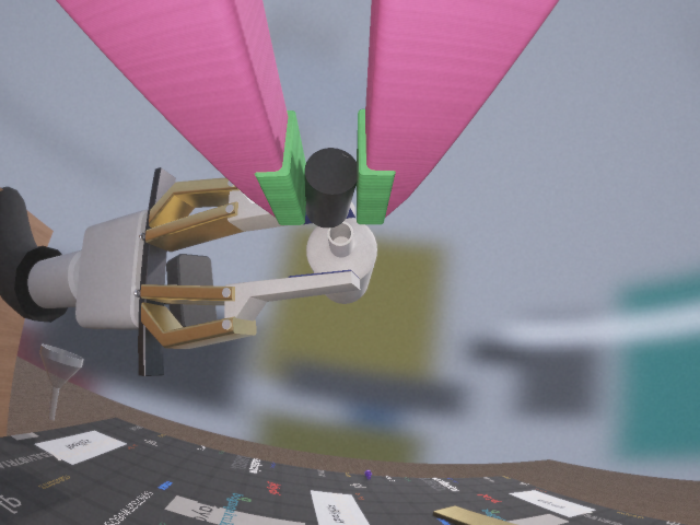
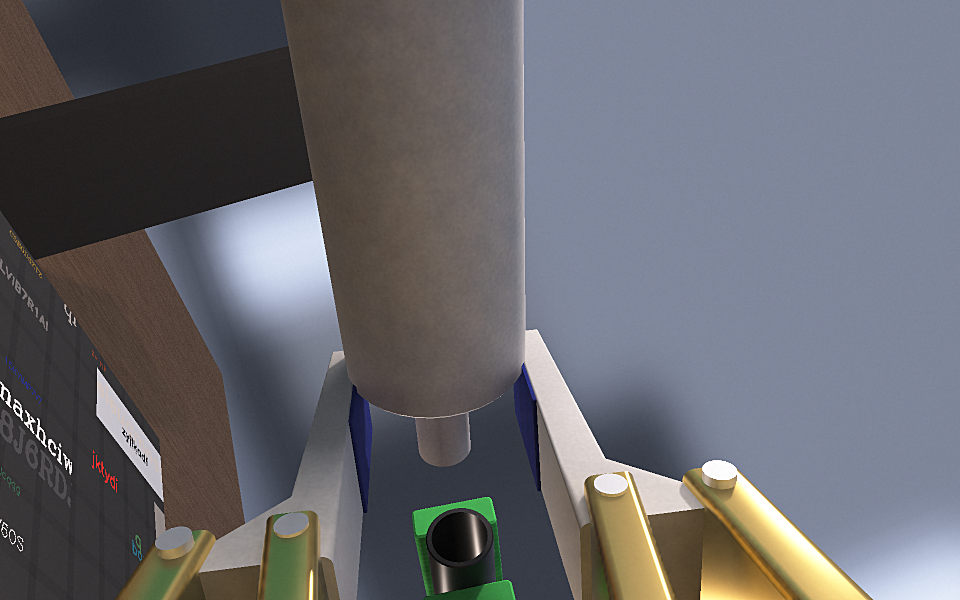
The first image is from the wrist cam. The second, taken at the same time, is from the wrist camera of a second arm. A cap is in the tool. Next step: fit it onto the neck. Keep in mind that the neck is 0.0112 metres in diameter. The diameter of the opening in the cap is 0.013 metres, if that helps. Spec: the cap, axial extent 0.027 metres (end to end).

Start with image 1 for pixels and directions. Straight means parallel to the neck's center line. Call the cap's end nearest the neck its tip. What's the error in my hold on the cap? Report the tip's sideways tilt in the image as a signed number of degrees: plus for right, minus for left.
-6.5°

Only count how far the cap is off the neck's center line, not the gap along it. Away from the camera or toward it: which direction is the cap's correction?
Toward the camera.

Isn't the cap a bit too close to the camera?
No

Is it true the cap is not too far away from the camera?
No

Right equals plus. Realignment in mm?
3.9 mm

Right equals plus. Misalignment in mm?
-3.9 mm
